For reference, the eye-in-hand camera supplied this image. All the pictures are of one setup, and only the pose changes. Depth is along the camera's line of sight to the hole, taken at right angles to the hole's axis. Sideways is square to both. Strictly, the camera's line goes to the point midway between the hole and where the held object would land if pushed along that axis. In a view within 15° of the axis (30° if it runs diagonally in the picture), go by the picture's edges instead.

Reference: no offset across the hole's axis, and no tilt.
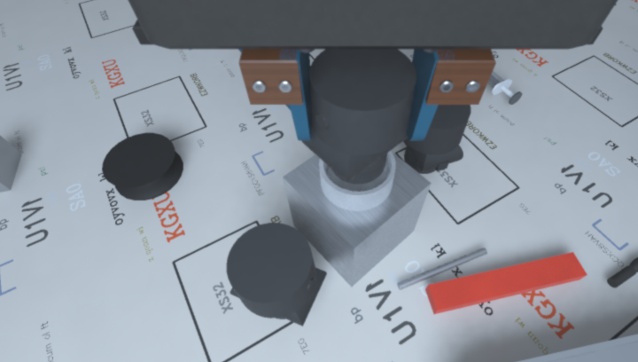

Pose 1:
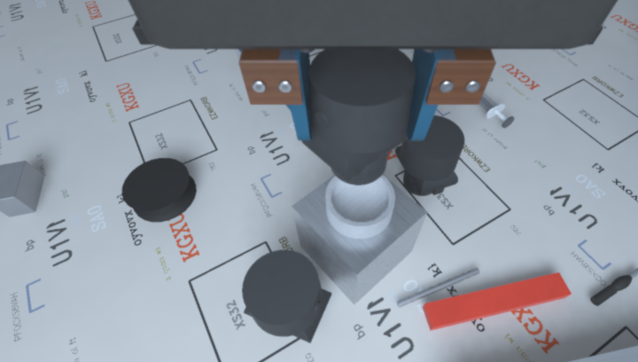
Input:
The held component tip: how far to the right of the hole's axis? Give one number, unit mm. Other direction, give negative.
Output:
-2.1
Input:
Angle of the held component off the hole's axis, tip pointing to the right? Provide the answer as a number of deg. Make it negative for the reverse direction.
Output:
1
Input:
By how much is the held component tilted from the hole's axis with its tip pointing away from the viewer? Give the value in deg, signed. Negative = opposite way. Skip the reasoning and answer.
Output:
-2
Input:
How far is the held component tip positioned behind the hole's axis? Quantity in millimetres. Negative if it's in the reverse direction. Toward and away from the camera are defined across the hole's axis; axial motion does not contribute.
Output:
2.4
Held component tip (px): (358, 163)
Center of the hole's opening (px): (360, 195)
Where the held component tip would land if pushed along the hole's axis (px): (356, 191)

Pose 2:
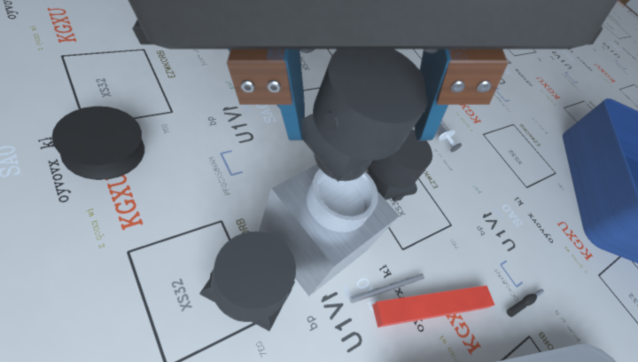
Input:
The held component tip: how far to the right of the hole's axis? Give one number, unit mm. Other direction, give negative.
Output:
-10.1
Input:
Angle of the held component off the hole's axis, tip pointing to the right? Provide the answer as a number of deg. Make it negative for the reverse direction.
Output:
0
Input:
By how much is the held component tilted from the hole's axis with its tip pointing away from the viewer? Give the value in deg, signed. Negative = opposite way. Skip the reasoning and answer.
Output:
5
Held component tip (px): (340, 157)
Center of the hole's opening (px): (346, 189)
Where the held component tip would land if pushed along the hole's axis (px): (327, 183)

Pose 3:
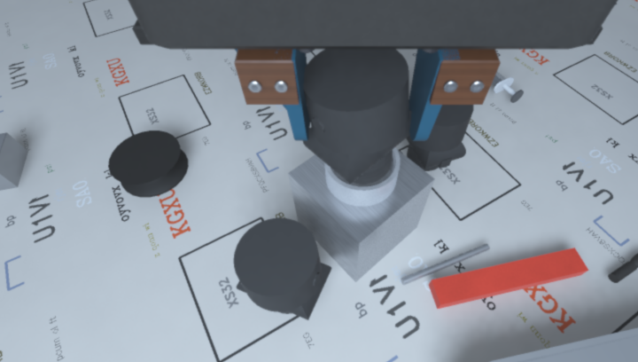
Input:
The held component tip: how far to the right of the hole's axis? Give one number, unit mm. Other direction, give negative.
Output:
0.9
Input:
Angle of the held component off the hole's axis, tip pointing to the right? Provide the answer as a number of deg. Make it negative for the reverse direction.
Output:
7
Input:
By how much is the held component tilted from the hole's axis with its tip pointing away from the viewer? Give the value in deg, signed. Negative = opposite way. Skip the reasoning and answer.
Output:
1
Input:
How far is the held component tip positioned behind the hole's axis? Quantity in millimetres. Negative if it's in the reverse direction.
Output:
-3.0
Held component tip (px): (363, 162)
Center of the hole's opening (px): (362, 159)
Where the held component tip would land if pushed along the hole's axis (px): (363, 164)

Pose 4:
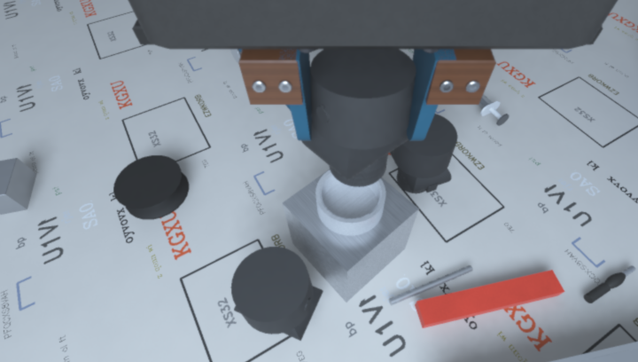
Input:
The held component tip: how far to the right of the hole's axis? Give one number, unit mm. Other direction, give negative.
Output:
2.8
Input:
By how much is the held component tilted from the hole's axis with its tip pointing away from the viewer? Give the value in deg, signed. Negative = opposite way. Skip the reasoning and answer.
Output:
-7
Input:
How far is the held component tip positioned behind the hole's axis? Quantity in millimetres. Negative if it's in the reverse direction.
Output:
0.3
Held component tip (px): (357, 166)
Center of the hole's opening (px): (350, 191)
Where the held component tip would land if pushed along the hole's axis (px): (356, 191)

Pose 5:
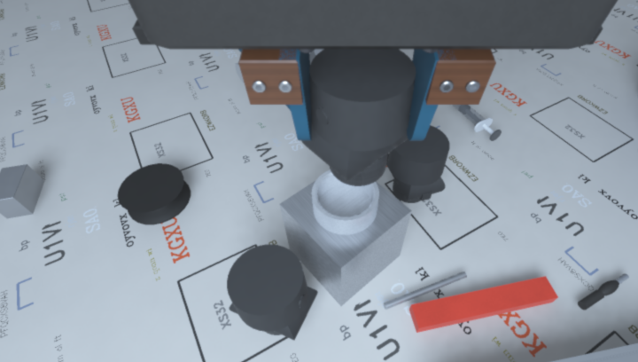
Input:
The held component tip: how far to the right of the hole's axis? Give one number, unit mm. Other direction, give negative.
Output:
5.6
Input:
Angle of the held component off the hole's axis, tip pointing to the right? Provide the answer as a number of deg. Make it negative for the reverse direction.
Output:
0
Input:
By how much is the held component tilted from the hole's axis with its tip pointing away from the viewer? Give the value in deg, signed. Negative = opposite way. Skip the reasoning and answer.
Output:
0
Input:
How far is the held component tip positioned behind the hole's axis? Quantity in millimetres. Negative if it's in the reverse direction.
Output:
-5.1
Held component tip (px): (357, 165)
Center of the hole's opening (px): (345, 192)
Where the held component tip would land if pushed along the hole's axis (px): (355, 200)

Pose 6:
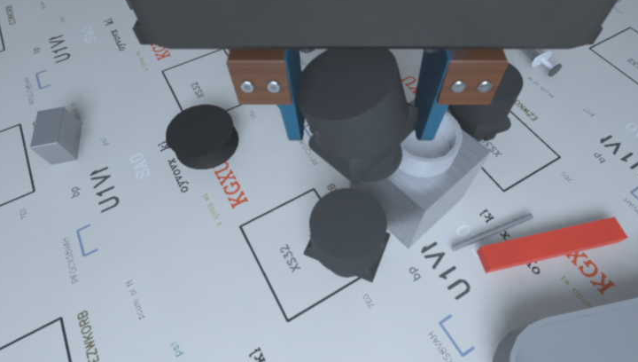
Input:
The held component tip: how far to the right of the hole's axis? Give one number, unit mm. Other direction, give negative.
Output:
-21.2
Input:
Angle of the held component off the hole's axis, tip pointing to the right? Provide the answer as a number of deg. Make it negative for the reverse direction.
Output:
16
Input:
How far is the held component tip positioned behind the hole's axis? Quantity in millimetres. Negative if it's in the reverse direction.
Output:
-25.3
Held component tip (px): (374, 158)
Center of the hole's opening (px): (426, 132)
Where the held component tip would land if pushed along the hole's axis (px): (374, 163)

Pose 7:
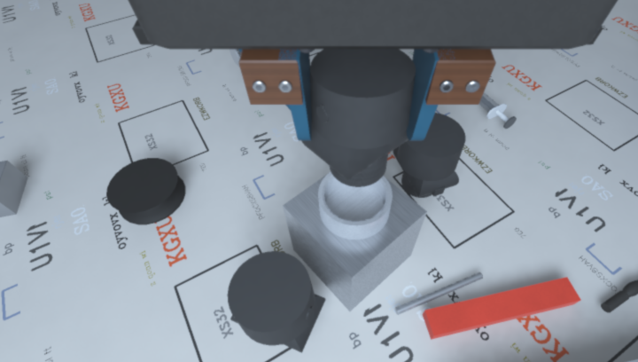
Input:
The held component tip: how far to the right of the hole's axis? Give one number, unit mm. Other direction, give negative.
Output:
0.5
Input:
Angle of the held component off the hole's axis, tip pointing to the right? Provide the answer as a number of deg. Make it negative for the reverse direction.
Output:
0
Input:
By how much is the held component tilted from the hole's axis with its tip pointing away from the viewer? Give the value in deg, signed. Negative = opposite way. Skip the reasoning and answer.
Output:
-6
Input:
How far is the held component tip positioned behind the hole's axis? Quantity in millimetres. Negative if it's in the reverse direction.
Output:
5.7
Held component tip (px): (357, 166)
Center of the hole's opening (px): (355, 193)
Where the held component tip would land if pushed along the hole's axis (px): (356, 183)
